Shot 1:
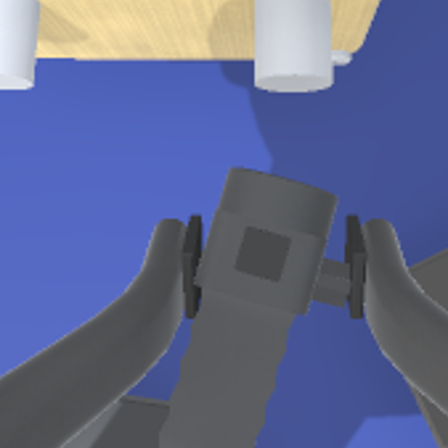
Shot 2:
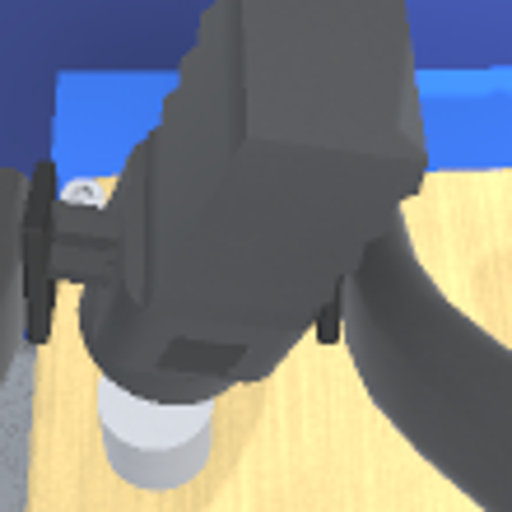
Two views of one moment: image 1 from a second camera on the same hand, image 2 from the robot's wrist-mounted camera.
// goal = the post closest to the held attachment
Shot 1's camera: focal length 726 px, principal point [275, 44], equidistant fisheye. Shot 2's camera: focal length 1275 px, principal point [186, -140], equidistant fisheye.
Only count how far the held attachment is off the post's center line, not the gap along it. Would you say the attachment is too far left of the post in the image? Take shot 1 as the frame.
Yes

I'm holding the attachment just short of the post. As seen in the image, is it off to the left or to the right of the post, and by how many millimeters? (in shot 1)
To the left, 1.8 mm

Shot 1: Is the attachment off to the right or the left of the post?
It's off to the left.

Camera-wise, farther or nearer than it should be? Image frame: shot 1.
Farther

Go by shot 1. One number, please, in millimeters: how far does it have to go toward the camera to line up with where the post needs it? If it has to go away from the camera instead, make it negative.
+1.6 mm

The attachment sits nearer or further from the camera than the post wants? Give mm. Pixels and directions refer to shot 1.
Further, 1.6 mm.

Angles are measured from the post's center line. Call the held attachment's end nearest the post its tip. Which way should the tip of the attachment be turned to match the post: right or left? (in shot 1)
Left

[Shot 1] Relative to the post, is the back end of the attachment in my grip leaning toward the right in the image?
No

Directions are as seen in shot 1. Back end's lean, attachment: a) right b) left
b
